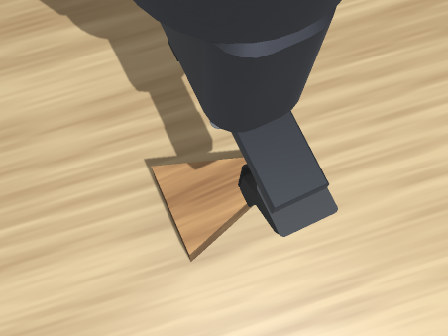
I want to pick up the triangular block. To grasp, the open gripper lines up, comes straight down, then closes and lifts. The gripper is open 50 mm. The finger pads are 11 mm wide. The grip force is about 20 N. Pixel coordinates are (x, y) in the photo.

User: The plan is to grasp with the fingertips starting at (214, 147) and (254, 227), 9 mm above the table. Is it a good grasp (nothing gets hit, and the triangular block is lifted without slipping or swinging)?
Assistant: Yes
